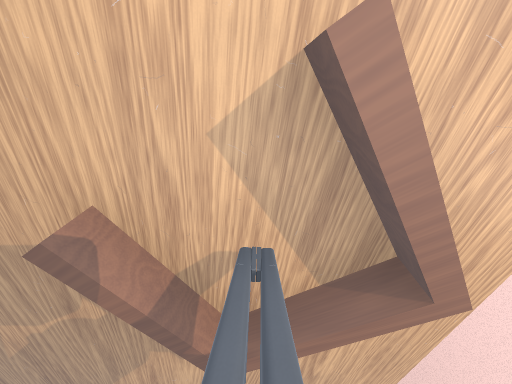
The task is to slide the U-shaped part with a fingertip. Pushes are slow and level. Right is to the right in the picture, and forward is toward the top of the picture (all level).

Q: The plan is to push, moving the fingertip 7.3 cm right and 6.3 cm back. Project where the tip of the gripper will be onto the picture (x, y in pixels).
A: (359, 320)

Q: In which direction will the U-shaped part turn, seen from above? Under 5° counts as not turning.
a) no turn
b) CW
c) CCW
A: a
